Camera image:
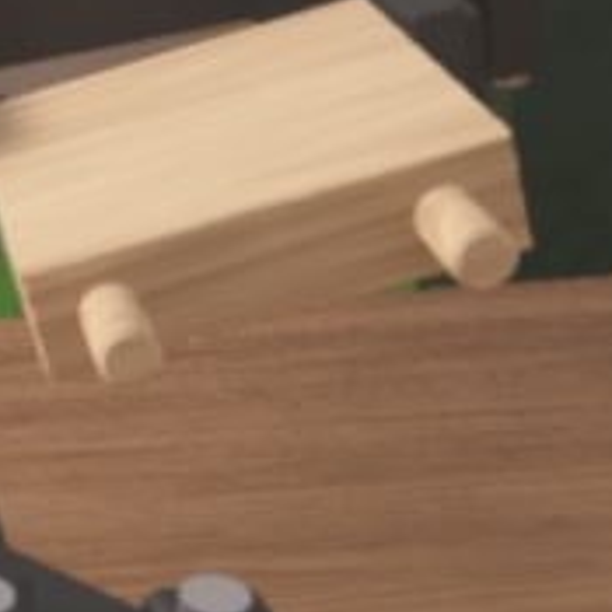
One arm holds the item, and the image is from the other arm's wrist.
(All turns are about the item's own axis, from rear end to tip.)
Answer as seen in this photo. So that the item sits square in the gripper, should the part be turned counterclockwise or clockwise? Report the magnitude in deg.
6 degrees clockwise

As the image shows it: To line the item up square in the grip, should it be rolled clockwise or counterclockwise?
clockwise

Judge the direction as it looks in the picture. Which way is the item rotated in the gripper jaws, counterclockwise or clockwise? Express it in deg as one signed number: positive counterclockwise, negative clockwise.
6

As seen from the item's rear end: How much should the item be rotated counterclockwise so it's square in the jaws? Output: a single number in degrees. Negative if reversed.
6
